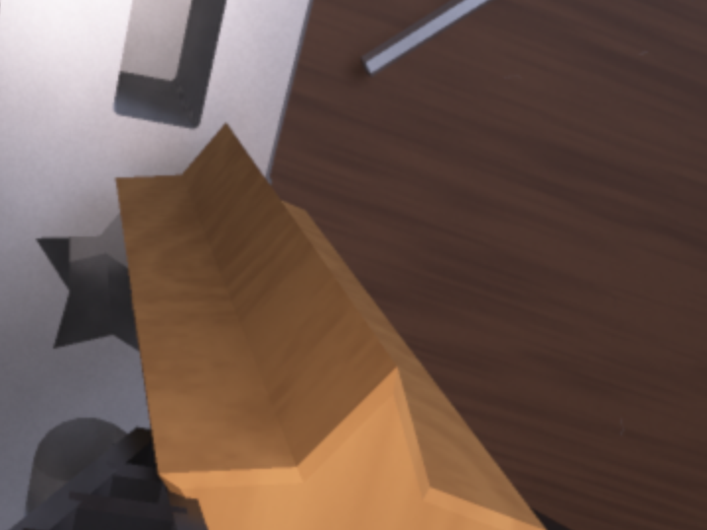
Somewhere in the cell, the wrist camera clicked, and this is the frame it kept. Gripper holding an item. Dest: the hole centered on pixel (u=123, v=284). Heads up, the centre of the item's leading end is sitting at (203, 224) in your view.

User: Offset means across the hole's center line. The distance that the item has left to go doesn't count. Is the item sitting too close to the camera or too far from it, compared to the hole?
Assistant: Too close
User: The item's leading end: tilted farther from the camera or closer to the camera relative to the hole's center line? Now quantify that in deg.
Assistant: Farther, 1 degree
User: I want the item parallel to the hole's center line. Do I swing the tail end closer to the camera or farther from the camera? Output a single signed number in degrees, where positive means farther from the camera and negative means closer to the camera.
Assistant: 1
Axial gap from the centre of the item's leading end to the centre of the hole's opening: 0.0070 m
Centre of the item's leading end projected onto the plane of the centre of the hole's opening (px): (200, 215)
